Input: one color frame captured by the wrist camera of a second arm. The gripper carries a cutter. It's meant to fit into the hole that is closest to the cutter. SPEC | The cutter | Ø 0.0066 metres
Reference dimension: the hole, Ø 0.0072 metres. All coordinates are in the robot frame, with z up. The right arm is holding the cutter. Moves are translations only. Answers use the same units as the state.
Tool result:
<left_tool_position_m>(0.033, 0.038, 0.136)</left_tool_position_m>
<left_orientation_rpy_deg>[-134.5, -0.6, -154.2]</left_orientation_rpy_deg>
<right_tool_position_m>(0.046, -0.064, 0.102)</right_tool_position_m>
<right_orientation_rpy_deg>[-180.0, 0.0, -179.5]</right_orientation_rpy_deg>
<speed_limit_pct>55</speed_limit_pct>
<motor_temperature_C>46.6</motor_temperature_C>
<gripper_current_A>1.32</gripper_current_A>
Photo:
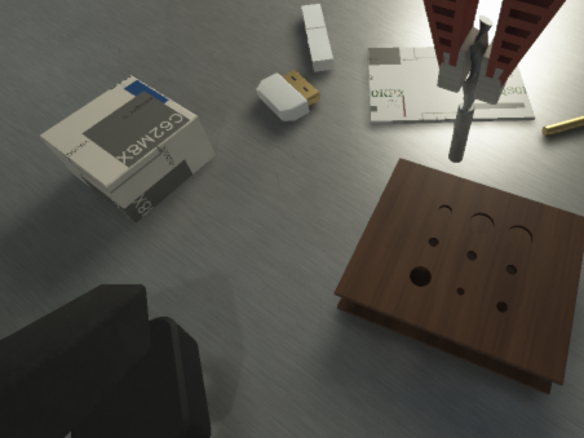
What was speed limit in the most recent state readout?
55%

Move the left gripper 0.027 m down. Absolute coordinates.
(0.033, 0.038, 0.109)

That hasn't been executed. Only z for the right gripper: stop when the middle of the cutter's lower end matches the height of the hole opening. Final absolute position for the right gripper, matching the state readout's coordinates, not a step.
(0.046, -0.064, 0.064)
